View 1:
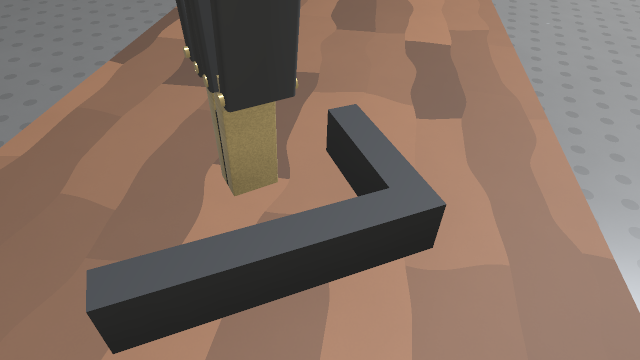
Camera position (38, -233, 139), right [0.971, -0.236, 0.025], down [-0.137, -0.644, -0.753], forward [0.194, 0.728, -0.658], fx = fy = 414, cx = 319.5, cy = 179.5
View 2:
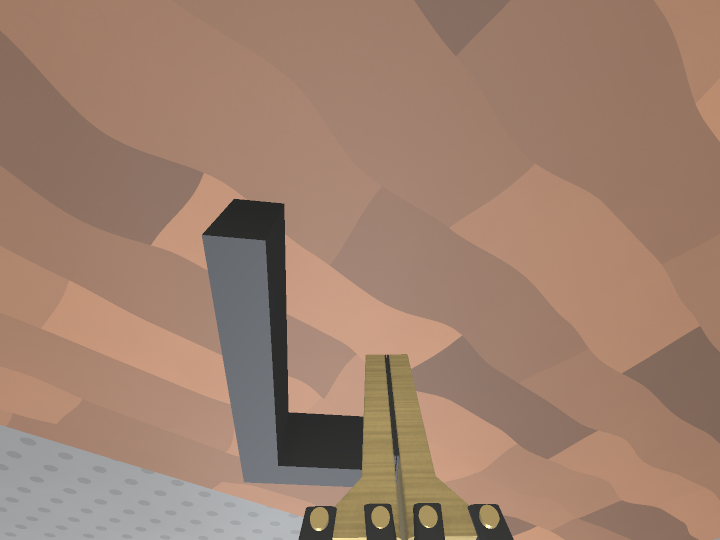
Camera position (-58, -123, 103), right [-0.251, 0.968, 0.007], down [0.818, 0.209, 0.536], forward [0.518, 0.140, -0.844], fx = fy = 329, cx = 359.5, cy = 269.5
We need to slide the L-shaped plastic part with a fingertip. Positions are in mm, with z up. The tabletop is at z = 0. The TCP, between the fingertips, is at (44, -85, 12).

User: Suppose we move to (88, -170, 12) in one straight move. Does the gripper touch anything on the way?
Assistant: Yes.

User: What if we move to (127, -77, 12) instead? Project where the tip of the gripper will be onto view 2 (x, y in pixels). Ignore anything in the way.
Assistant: (354, 475)
